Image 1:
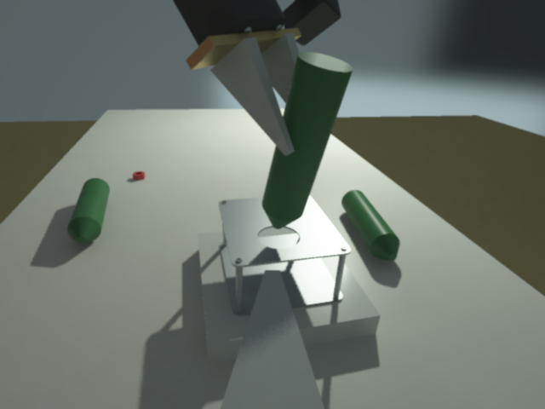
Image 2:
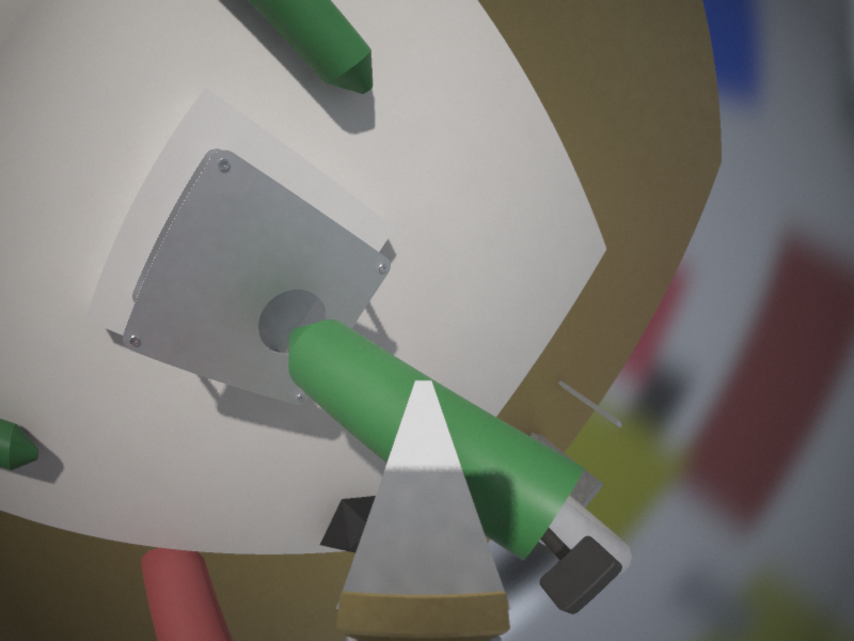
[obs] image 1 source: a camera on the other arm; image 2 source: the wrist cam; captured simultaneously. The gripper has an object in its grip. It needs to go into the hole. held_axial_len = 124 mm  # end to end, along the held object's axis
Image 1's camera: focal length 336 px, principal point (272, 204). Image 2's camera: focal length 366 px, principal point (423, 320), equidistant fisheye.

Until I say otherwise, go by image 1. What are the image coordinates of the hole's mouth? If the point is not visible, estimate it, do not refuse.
(278, 236)
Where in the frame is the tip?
(277, 225)
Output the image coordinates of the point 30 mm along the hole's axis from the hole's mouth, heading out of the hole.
(280, 202)
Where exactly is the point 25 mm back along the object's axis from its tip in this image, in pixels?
(284, 200)
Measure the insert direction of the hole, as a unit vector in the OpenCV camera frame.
[-0.04, 0.89, 0.46]
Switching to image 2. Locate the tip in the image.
(296, 335)
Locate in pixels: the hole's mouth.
(293, 323)
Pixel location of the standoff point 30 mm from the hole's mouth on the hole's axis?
(315, 356)
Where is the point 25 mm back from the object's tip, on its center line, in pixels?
(329, 361)
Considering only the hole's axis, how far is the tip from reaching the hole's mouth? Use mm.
10 mm
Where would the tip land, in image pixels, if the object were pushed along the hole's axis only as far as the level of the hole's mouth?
(290, 326)
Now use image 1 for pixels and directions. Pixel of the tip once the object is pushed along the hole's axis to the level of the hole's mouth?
(276, 236)
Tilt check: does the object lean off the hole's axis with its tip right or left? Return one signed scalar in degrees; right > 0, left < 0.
-10
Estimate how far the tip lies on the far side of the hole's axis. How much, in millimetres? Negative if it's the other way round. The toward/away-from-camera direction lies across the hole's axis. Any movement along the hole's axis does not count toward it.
0
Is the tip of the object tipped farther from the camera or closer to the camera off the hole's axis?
Farther
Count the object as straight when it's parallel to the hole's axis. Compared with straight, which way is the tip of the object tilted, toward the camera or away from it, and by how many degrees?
Away from the camera, 10°
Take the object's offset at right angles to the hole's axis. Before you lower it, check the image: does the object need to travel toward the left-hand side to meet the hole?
No
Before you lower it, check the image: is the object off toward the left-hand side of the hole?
Yes
